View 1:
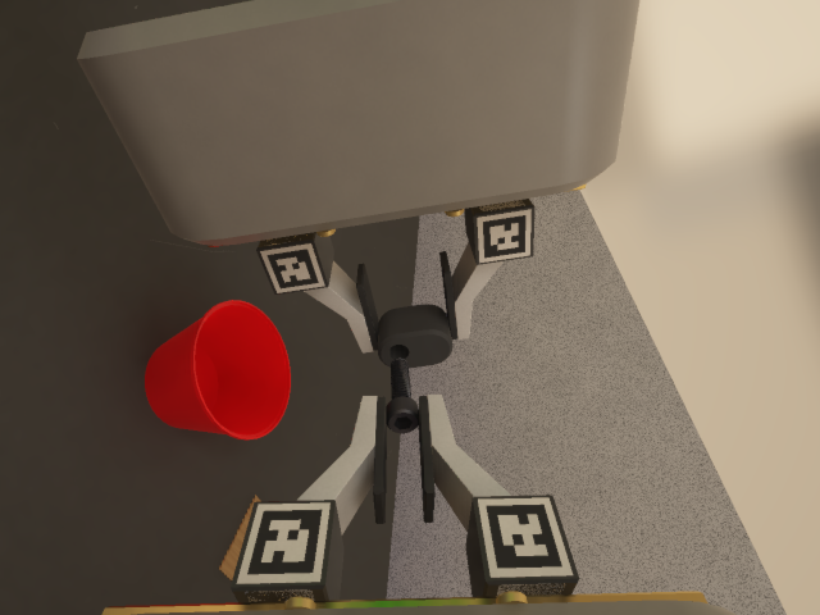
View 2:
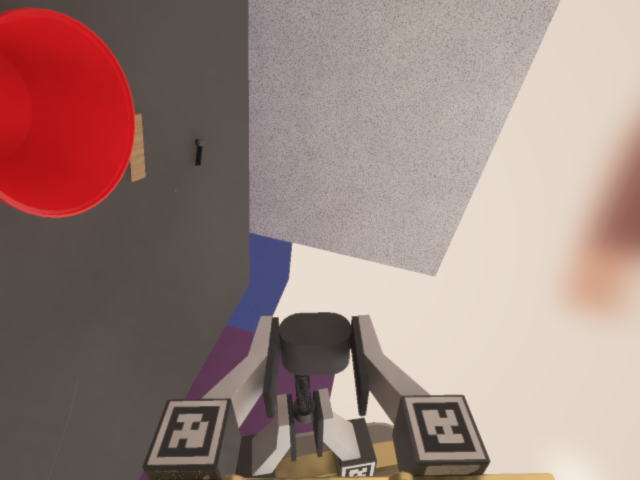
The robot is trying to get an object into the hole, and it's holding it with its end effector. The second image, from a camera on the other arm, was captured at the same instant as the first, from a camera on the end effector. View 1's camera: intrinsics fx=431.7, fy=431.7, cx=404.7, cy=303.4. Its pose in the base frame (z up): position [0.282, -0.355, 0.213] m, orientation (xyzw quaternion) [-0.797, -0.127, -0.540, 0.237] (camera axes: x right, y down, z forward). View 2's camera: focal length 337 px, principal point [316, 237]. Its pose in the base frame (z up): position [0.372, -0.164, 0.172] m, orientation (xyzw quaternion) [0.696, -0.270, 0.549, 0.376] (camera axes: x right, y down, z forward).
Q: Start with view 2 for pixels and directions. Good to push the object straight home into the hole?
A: No. Swing the object's back end 2 degrees further from the camera, pivoting on its tip. Then push it straight in.
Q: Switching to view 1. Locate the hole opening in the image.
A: [398, 352]
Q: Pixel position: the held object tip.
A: [399, 364]
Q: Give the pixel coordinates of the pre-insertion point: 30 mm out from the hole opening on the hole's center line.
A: [400, 421]
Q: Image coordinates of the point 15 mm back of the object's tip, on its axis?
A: [401, 396]
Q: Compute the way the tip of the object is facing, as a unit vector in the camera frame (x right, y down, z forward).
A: [-0.05, -0.52, 0.85]
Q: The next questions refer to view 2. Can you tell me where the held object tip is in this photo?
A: [301, 371]
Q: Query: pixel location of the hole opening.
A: [301, 361]
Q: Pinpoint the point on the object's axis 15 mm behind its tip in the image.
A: [303, 397]
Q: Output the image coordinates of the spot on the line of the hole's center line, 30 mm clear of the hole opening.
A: [303, 410]
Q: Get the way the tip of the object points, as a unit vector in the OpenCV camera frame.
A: [-0.04, -0.89, -0.46]
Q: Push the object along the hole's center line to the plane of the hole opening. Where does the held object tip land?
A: [301, 361]
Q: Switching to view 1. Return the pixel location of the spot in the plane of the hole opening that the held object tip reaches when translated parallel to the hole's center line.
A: [399, 352]
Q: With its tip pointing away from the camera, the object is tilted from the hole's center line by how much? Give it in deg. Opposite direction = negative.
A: 2
